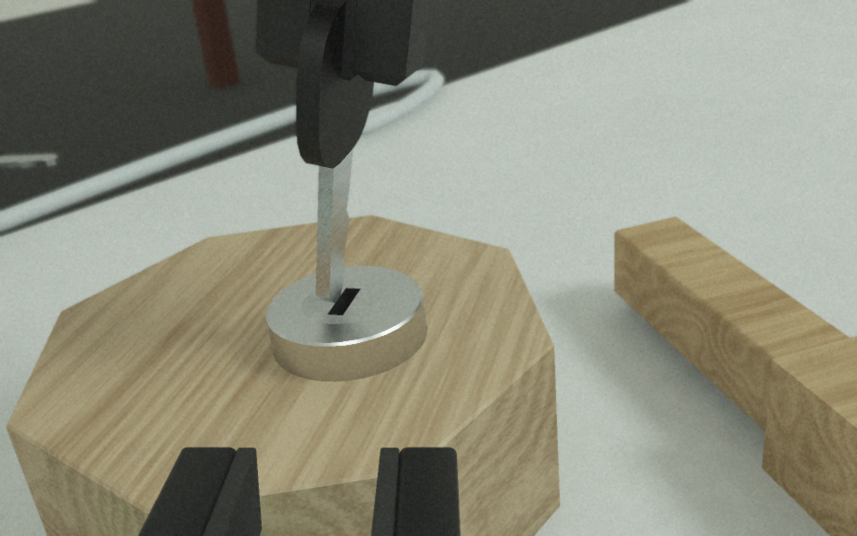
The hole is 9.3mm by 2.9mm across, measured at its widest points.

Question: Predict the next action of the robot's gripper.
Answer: Swing the held part's top 9 deg to the left and 6 deg away from the viewer, pivoting on its bottom. Shift the held part 2.1 mm to the right and 1.1 mm away from the viewer. Then push it straight in.
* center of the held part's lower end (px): [331, 297]
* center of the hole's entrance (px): [344, 301]
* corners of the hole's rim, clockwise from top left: [345, 288], [361, 288], [342, 315], [327, 314]
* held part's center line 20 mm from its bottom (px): [335, 193]
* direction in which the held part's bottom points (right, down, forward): [-0.09, 0.85, 0.52]
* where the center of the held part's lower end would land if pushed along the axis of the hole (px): [332, 306]
